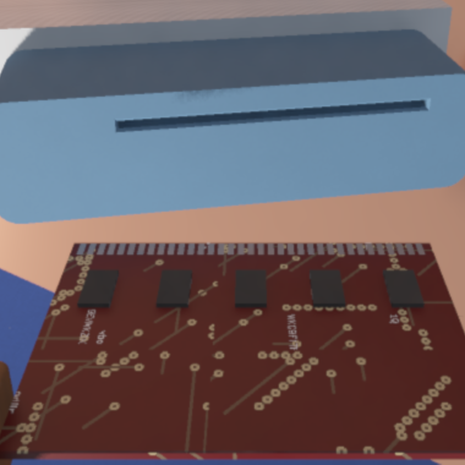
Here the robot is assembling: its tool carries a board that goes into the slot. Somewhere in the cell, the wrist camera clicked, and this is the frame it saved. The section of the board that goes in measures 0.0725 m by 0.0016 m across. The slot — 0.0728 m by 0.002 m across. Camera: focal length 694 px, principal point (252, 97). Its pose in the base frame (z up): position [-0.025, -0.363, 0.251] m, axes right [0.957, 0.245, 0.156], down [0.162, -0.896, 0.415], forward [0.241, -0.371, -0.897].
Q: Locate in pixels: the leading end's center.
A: (252, 245)
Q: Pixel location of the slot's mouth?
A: (277, 114)
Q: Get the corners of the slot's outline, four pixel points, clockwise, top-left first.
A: (122, 121), (423, 100), (422, 108), (123, 129)
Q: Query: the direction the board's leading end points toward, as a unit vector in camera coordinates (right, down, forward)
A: [0.00, -0.41, 0.91]
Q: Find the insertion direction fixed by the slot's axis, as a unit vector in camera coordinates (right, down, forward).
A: [-0.16, -0.41, 0.90]
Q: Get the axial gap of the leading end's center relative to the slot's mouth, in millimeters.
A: 26.9
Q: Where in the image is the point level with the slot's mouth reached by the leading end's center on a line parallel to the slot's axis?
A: (234, 177)
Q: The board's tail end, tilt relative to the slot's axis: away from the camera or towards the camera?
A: towards
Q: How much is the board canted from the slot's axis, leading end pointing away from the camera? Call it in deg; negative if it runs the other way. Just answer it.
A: 3.1
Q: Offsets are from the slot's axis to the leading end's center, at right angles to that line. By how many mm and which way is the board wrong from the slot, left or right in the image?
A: 14.4 mm left
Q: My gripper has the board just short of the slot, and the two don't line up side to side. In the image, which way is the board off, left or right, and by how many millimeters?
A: Left, 14.4 mm
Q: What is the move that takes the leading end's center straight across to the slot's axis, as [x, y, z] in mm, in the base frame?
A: [6.0, 18.0, 0.0]
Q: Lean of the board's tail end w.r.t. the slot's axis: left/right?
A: left
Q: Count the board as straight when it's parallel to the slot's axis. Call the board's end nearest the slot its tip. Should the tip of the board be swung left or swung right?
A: It should be swung left.
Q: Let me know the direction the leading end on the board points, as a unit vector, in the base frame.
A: [0.15, 0.03, -0.99]
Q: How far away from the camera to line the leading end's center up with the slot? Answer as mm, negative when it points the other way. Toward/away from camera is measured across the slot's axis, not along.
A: -12.4
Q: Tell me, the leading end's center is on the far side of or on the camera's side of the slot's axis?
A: far side
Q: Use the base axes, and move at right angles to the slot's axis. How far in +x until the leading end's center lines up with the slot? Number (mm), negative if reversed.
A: 6.0
